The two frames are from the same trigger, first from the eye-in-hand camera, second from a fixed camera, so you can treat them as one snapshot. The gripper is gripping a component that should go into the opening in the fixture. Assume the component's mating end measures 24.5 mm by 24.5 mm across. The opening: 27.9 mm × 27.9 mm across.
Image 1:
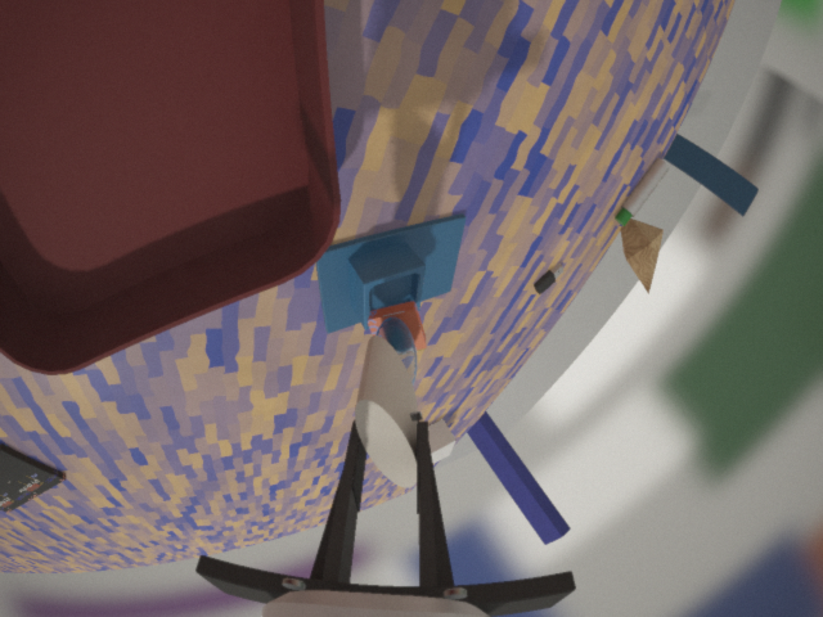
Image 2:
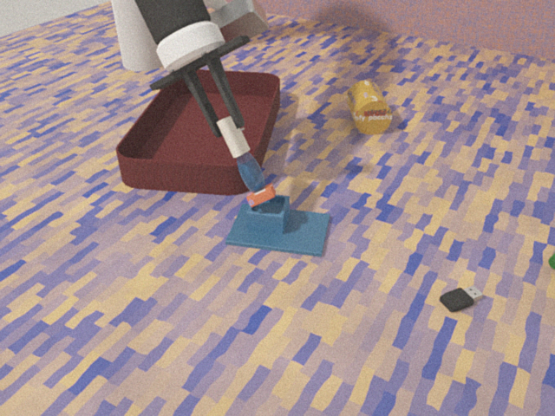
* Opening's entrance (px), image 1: (394,299)
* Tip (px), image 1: (398,324)
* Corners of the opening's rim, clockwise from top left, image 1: (370,287), (420,272), (415,309), (370,324)
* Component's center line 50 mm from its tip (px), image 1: (393,389)
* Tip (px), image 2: (263,199)
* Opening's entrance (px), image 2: (268,203)
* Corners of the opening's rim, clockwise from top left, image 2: (257,193), (285,197), (280,214), (250,210)
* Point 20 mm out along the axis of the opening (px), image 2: (268,186)
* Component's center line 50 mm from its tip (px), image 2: (240,150)
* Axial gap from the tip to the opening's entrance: 10.1 mm
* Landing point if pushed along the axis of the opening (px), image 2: (264,208)
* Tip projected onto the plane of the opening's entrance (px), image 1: (389,311)
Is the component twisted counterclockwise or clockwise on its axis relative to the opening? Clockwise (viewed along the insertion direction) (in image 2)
Counterclockwise
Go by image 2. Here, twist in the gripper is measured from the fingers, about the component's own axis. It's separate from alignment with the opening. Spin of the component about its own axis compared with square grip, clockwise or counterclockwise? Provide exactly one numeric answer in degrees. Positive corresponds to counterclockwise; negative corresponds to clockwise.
15
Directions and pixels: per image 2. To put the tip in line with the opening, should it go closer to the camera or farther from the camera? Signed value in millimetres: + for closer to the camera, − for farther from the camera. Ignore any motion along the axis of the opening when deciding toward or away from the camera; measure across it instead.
-7.7
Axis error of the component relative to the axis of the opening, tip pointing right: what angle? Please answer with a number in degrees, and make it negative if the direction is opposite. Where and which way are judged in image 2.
24
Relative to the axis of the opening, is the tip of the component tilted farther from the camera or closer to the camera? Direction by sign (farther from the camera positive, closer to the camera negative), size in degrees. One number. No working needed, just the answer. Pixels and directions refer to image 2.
-26
